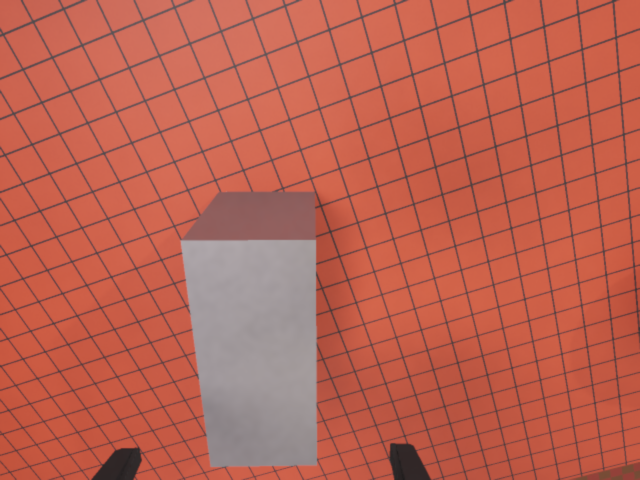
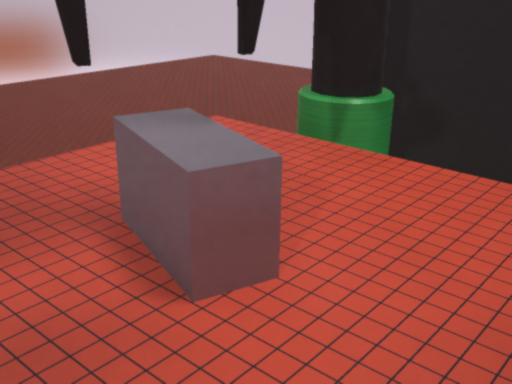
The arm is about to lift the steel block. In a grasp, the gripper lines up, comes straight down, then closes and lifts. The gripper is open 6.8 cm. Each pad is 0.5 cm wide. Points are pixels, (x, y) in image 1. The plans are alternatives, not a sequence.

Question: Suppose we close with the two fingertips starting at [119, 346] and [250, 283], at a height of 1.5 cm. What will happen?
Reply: A finger hits the steel block on the way in.

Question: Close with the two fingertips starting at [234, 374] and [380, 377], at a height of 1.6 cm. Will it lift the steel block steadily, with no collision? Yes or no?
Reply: No
